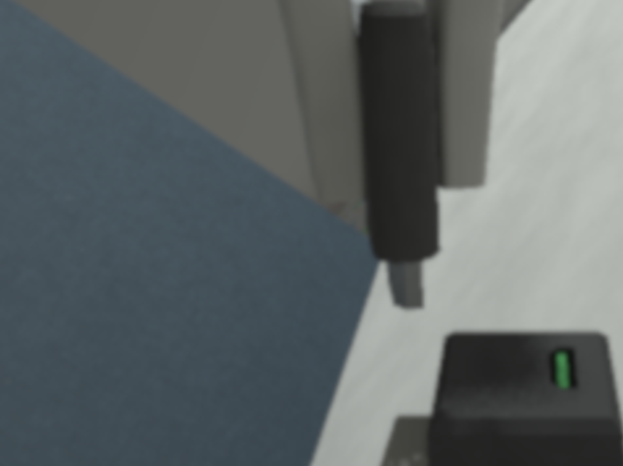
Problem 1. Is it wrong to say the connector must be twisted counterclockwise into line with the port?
Yes

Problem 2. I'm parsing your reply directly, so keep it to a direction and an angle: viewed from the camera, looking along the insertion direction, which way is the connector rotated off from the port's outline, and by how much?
counterclockwise 13°

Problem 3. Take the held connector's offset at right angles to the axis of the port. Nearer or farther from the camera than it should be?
nearer

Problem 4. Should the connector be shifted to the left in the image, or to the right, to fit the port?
It should be shifted to the right.

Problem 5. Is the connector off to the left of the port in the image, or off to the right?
It's off to the left.

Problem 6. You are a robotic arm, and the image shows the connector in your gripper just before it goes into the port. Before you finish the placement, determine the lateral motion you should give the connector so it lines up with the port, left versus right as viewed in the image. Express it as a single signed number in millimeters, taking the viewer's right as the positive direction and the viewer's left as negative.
+26.1 mm
